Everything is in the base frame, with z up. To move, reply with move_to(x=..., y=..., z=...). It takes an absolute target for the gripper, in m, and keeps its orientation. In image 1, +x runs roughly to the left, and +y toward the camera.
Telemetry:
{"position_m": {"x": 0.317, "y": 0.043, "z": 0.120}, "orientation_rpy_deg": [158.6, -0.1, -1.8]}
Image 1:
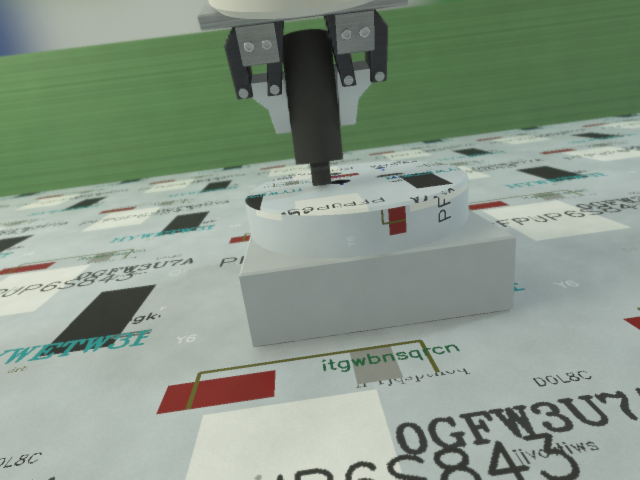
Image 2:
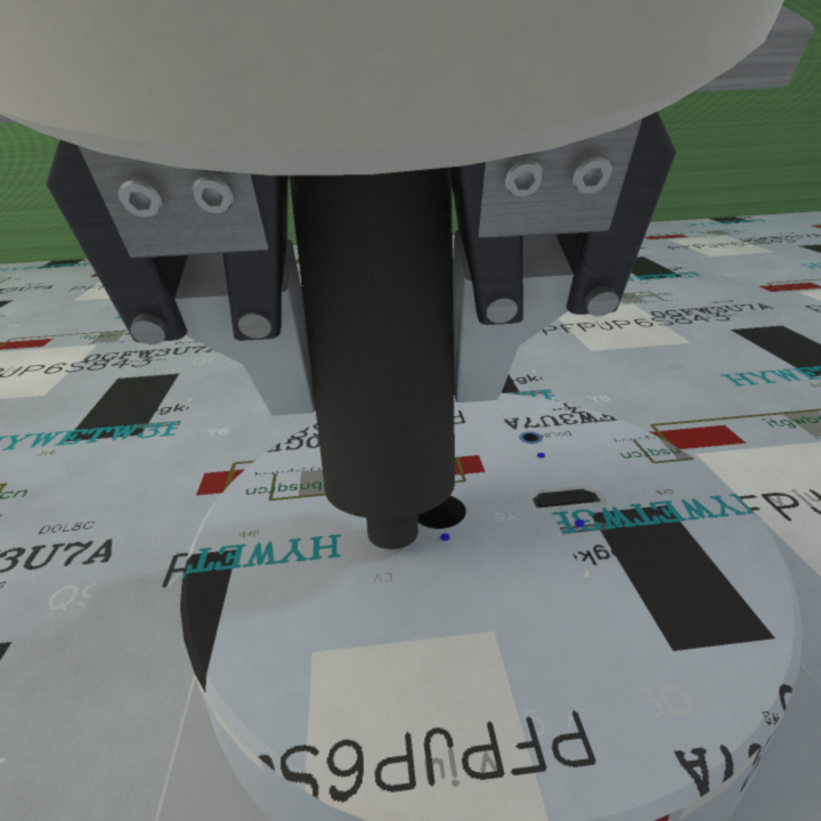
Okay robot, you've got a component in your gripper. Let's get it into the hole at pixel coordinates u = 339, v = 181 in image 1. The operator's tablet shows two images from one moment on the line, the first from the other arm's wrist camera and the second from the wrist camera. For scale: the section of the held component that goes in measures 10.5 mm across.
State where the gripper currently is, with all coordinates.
{"x": 0.317, "y": 0.043, "z": 0.120}
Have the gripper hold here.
move_to(x=0.317, y=0.043, z=0.120)
